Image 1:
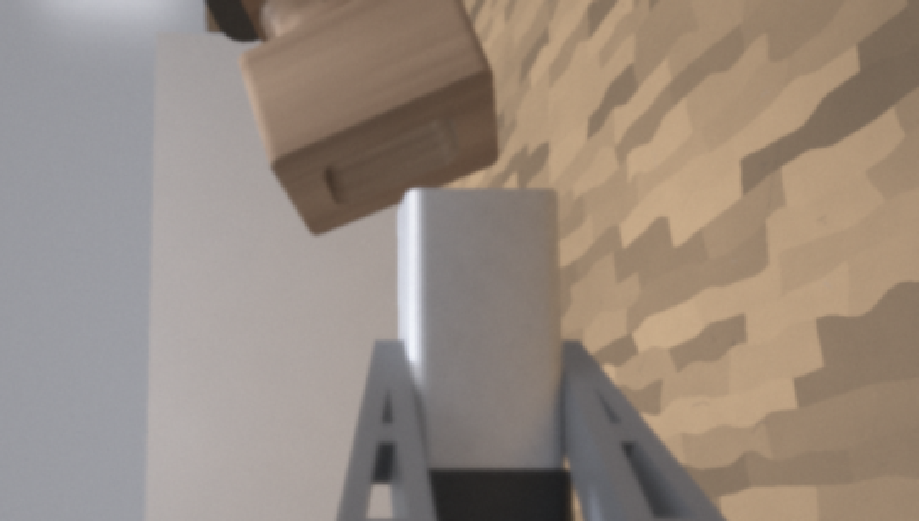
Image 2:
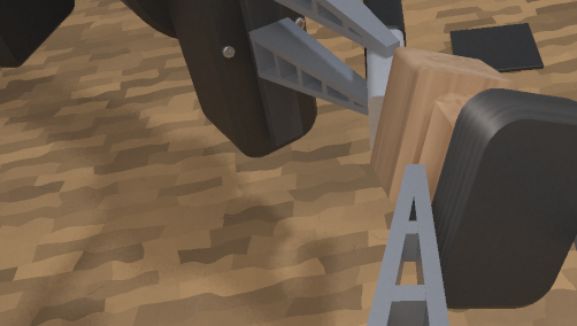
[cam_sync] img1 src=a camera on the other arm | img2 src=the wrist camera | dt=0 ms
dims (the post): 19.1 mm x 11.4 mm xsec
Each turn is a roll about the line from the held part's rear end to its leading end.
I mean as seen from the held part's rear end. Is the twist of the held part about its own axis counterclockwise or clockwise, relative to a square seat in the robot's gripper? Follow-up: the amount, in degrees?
Clockwise, 12 deg
